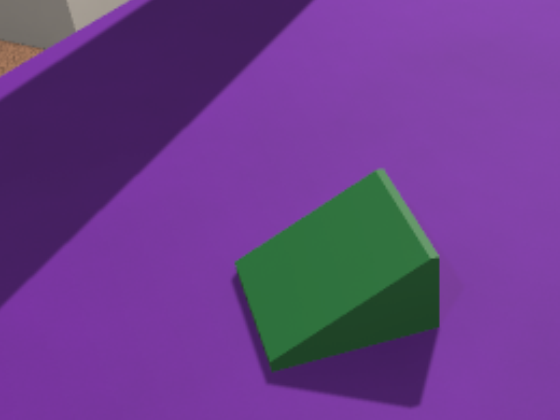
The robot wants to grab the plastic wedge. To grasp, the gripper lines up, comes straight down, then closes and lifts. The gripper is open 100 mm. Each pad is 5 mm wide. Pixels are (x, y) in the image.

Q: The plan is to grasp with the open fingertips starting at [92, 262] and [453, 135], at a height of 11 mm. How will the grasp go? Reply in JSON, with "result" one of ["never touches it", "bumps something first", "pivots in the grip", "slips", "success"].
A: {"result": "never touches it"}
